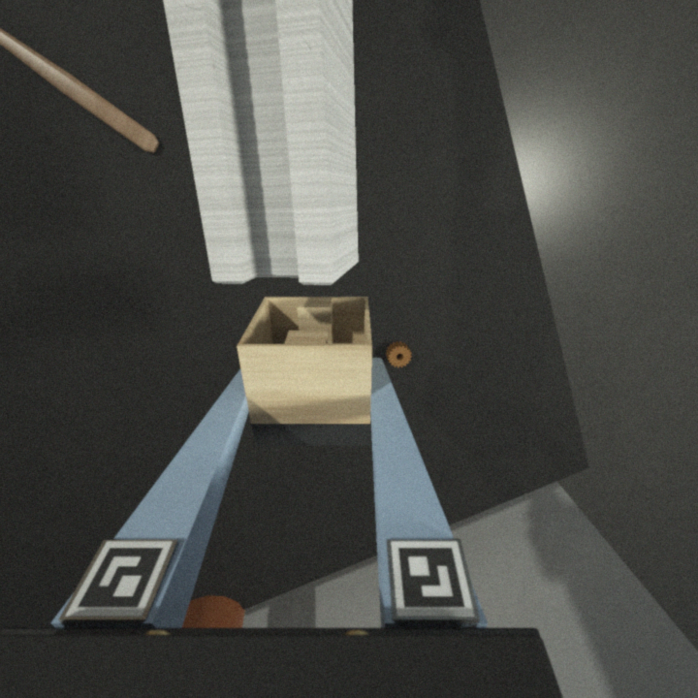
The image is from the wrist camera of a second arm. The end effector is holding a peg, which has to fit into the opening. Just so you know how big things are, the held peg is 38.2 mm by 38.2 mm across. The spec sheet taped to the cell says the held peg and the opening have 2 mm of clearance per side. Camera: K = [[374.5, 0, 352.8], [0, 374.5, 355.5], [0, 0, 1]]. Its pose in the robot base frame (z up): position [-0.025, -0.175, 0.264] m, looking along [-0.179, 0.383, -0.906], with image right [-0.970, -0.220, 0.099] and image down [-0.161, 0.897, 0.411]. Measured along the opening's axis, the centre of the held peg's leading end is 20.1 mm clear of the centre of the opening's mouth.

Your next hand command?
Tilt the peg's back end 7° to the near side, pivoting on its tip. Roll it 11° counterclockwise, as seen from its back end. Move the peg 5.2 mm right and 6.0 mm to the far side. Then push it straight in.
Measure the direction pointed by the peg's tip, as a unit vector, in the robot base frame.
[-0.25, 0.97, 0.03]
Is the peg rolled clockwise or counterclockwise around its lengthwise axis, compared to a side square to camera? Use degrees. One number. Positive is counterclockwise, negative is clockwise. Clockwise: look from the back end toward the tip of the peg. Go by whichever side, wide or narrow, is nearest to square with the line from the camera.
-21
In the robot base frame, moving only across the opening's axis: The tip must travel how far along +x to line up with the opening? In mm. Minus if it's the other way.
-4.7
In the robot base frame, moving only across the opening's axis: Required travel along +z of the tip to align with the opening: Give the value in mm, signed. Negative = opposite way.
-6.2
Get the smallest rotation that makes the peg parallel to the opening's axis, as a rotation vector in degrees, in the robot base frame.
[-7, -2, -1]
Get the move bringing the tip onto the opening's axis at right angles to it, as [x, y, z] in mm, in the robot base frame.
[-4.7, -1.7, -6.2]
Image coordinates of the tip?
[293, 272]
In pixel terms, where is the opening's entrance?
[311, 318]
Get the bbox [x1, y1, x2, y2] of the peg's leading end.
[220, 263, 354, 284]
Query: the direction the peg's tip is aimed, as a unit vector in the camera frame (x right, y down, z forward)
[0.03, 0.92, 0.39]
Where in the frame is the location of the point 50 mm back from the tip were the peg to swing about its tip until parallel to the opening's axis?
[277, 96]
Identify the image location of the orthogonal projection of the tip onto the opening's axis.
[307, 267]
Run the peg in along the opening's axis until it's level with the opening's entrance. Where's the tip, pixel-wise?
[297, 325]
